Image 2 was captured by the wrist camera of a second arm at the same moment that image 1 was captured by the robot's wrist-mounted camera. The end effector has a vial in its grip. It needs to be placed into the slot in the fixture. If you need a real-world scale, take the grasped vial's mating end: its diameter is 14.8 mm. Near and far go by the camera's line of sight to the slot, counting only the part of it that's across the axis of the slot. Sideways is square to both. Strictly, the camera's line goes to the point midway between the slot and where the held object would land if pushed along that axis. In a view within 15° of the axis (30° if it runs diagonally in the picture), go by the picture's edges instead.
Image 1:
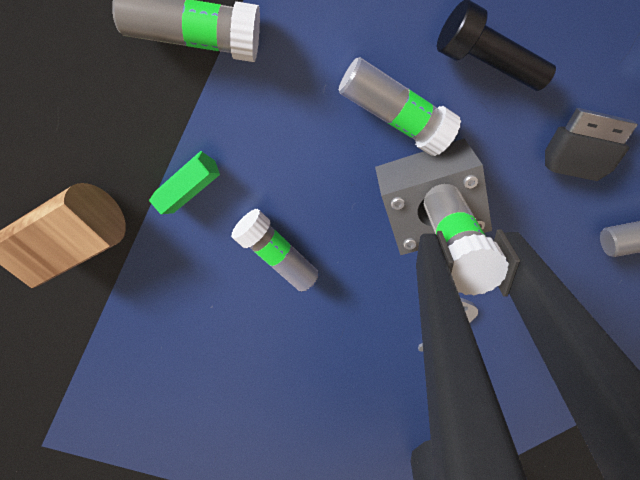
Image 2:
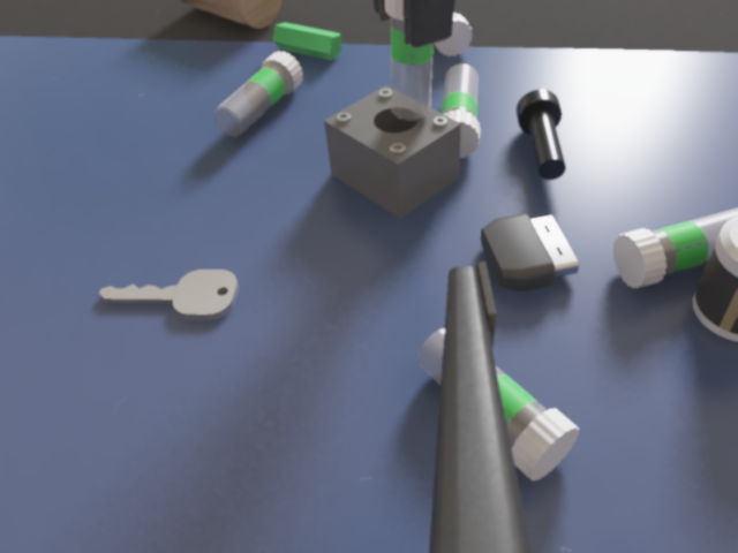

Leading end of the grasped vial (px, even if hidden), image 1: (441, 199)
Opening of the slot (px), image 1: (438, 209)
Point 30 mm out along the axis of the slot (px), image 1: (456, 254)
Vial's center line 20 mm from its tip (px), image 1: (454, 225)
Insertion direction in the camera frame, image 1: [0.01, -0.60, 0.80]
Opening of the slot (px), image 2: (395, 119)
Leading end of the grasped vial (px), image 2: (410, 110)
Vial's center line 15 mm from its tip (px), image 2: (411, 75)
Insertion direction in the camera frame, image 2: [0.07, 0.68, 0.73]
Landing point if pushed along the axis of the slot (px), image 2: (410, 115)
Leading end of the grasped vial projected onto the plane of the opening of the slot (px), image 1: (440, 196)
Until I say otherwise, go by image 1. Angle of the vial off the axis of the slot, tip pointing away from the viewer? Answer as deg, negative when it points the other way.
2.1
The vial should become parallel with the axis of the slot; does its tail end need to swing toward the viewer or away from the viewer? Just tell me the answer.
Away
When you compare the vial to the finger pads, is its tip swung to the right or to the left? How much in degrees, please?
0.1° left
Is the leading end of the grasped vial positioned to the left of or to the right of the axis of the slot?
Right
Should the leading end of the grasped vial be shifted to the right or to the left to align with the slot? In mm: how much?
3.0 mm left
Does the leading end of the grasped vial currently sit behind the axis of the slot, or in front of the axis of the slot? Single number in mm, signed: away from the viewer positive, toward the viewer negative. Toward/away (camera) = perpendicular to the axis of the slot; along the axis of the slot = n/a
-5.7
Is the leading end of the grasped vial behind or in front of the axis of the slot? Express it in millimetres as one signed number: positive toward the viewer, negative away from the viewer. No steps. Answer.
5.7
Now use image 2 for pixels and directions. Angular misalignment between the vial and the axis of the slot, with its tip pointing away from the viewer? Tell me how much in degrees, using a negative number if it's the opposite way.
-0.9
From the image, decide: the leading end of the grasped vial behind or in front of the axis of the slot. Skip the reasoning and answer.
Behind
